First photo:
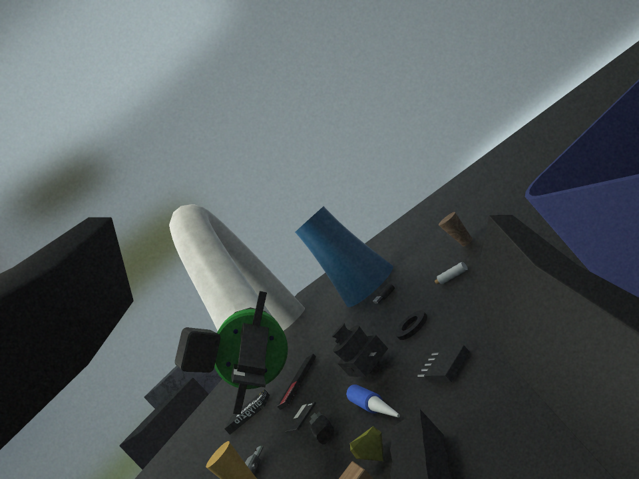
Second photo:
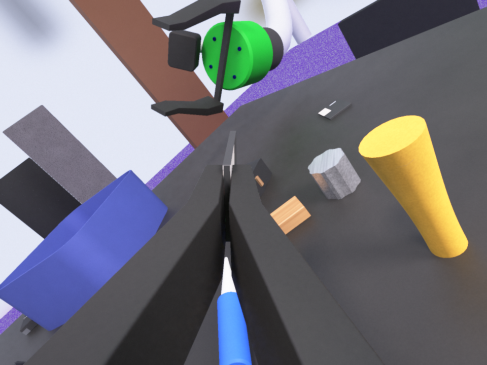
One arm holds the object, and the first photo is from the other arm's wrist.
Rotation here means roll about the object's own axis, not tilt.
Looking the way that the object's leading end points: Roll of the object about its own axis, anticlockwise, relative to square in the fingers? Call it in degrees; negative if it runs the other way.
0
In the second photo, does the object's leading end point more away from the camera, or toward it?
Away
